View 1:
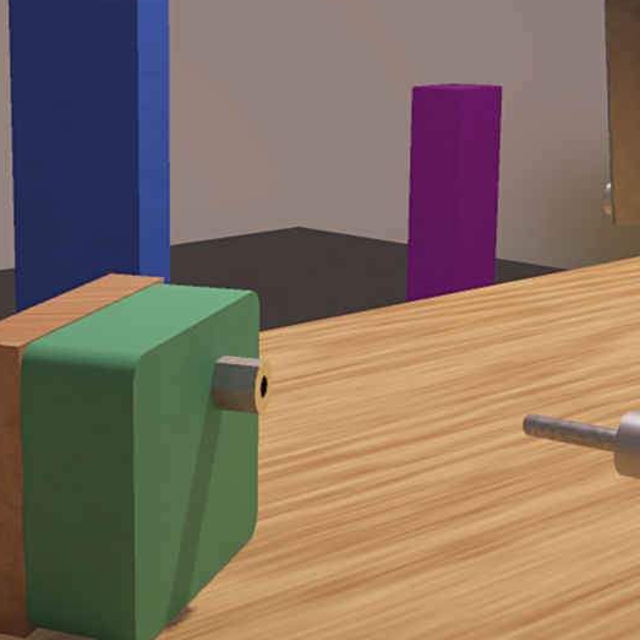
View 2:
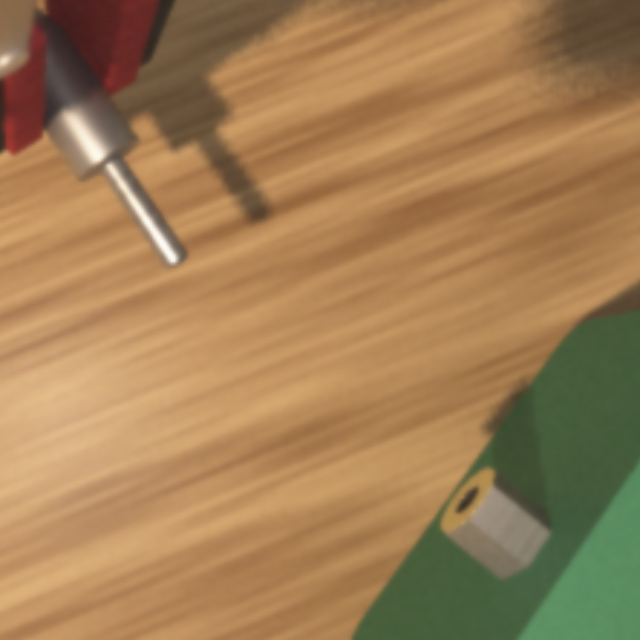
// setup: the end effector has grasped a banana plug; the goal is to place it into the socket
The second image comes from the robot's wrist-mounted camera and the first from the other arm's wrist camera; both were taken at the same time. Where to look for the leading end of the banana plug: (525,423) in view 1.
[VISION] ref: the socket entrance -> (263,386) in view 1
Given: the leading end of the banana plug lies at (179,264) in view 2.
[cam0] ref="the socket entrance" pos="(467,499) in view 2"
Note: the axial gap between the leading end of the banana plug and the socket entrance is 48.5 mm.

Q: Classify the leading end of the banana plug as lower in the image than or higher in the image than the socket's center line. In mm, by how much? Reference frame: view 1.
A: 1.6 mm lower

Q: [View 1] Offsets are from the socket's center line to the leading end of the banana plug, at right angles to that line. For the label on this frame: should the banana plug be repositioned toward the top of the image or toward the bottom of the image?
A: Top
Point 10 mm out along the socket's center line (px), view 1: (314,392)
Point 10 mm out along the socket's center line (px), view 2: (404,449)
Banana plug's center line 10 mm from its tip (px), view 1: (580,434)
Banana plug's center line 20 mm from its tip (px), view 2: (101,150)

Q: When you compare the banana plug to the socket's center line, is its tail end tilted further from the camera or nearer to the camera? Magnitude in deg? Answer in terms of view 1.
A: 17 deg nearer

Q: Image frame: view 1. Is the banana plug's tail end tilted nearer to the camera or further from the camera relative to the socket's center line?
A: Nearer
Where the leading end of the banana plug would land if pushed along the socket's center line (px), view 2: (465,496)
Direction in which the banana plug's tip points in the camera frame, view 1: [-0.72, -0.11, 0.69]
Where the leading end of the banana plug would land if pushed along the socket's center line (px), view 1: (262,395)

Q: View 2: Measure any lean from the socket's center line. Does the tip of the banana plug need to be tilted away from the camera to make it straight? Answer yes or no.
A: yes
